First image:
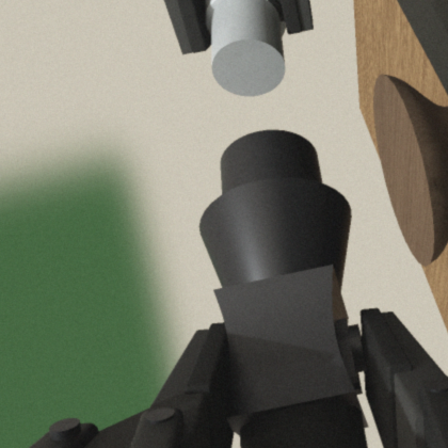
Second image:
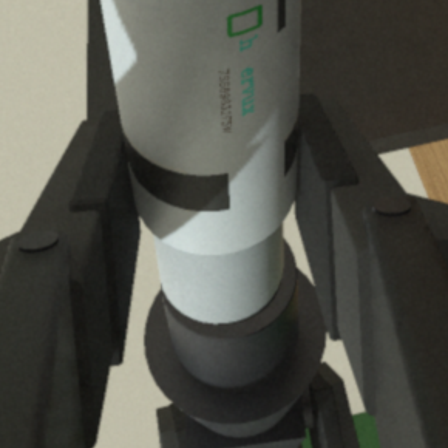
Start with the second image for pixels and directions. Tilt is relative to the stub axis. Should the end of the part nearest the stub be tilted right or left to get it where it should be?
right
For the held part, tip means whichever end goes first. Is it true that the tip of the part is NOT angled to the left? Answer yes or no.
no
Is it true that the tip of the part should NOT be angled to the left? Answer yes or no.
yes
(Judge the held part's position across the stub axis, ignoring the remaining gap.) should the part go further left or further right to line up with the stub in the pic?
further left
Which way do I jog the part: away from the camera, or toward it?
toward
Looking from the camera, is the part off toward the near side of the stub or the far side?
Far side
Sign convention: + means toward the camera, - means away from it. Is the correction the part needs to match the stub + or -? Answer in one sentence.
The correction is +.
